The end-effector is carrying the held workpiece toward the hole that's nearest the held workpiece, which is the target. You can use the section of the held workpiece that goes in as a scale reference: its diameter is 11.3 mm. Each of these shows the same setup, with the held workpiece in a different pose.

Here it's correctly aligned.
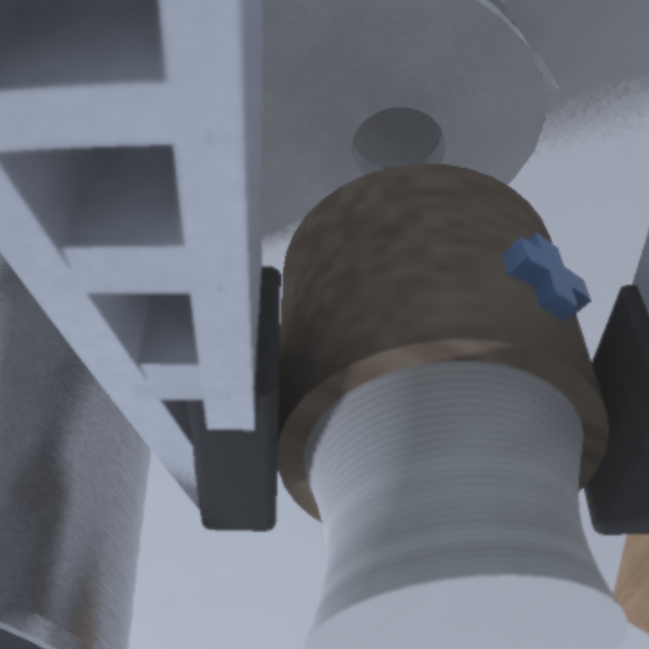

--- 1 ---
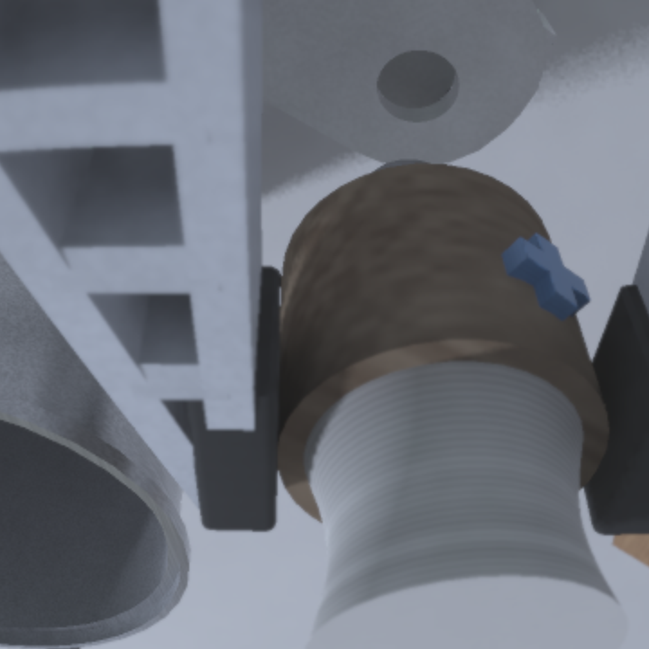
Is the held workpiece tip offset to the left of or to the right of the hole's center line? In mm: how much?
left, 4.2 mm
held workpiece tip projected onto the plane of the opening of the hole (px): (387, 86)
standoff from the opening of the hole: 28.6 mm

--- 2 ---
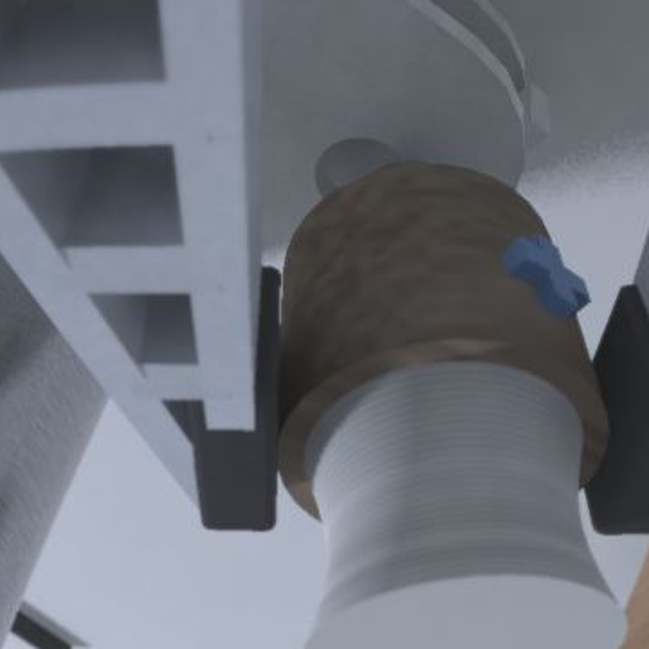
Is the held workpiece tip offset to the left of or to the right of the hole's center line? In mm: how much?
right, 5.3 mm
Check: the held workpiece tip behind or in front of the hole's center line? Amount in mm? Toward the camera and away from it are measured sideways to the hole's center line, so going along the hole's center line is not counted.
in front, 0.9 mm
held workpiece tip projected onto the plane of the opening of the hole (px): (410, 186)
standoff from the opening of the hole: 2.7 mm

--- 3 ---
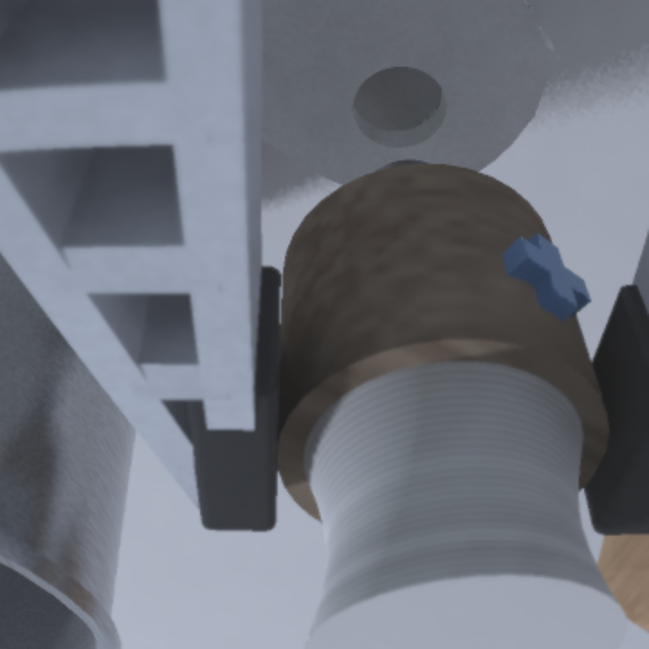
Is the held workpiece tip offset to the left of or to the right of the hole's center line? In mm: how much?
left, 1.0 mm
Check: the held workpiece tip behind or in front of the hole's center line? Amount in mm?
behind, 3.7 mm
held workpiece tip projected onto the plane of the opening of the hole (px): (396, 134)
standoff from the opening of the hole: 14.9 mm
